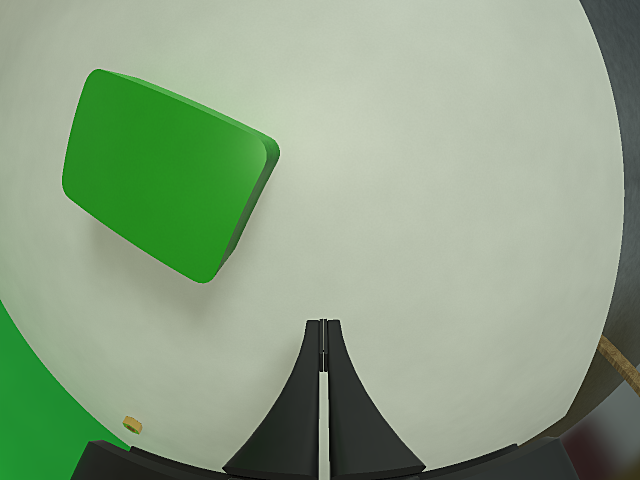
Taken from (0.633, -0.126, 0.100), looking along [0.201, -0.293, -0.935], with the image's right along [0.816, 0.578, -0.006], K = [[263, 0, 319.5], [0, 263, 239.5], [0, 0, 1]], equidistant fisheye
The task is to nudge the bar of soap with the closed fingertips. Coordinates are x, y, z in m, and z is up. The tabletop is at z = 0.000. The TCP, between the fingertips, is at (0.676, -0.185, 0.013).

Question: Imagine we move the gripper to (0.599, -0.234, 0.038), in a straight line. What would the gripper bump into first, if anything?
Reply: Nothing
